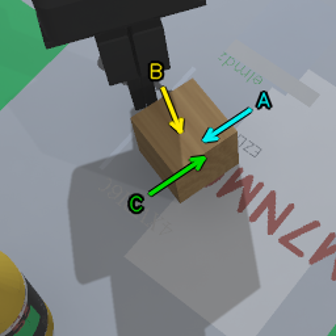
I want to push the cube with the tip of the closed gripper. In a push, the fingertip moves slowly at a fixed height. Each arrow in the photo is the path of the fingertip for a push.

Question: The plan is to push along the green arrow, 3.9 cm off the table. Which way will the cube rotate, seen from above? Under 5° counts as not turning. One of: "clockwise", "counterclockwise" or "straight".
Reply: counterclockwise
